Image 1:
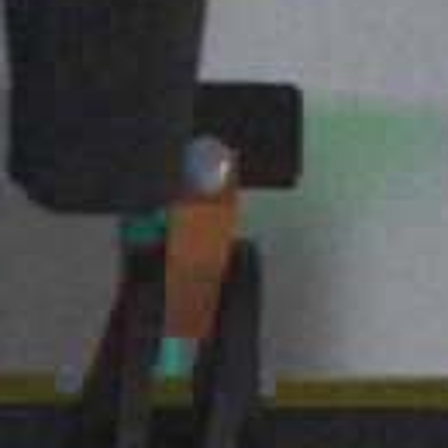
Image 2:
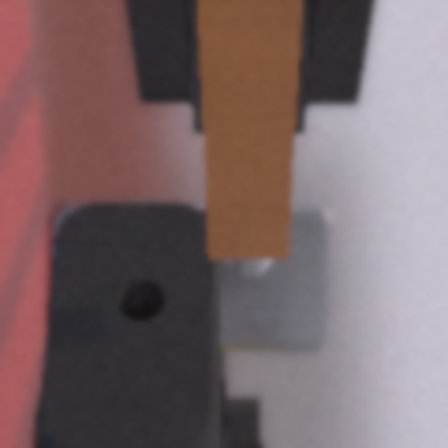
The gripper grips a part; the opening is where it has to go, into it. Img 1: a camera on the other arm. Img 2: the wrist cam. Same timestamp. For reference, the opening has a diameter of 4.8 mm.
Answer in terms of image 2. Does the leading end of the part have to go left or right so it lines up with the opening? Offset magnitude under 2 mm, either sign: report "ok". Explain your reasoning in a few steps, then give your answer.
Leading end at [248, 256], opening at [141, 300]
Gap along the axis ≈ 7.7 mm
Pushed straight in, it lands at [248, 296]
Its miss has a component of 106.8 px right
Scale that way ≈ 10.12 px/mm
Offset = 106.8 / 10.12 = 10.6 mm
So: left
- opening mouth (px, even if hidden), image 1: [111, 112]
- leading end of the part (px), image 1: [208, 153]
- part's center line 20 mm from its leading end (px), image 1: [195, 234]
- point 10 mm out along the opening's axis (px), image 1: [110, 159]
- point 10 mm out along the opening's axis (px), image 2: [134, 247]
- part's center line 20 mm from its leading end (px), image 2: [249, 130]
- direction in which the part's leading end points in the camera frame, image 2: [-0.02, 0.54, 0.84]
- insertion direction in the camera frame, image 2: [-0.02, 0.54, 0.84]
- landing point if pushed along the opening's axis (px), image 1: [214, 117]

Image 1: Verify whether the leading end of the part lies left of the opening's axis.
no
